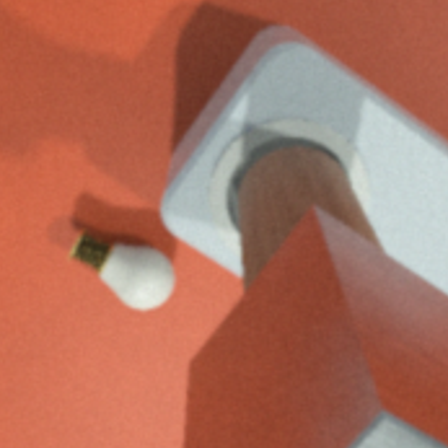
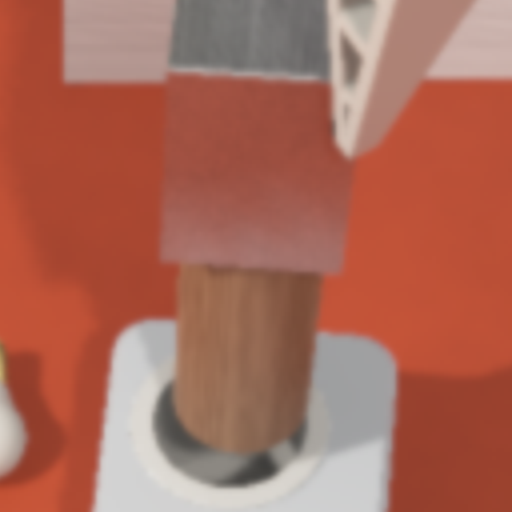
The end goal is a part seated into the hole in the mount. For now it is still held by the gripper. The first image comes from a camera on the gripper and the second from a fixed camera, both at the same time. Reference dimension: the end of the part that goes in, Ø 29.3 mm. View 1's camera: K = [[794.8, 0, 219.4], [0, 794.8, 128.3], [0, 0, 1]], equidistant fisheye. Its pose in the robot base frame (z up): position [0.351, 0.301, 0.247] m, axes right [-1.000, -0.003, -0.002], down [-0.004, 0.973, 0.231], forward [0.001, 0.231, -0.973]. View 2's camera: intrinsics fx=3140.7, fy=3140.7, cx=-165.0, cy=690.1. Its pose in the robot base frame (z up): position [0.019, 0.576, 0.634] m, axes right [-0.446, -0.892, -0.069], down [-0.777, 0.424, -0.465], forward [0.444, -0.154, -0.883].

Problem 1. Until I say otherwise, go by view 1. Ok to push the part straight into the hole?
Not yet. Shift the part 2.0 mm away from the viewer. Then guide it straight in.
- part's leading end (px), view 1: [295, 202]
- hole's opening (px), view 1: [290, 198]
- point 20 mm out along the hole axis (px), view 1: [296, 224]
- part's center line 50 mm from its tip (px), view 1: [317, 284]
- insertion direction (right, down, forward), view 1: [0.00, -0.23, 0.97]
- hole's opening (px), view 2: [229, 422]
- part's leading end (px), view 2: [241, 395]
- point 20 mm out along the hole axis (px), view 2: [233, 371]
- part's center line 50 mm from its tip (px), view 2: [252, 261]
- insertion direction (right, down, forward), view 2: [0.07, 0.46, 0.88]
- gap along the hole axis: 9.6 mm
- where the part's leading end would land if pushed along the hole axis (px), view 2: [239, 419]
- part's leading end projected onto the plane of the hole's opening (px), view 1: [291, 190]
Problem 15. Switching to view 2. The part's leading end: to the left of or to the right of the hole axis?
right
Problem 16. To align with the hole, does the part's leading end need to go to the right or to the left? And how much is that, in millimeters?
left, 2.1 mm
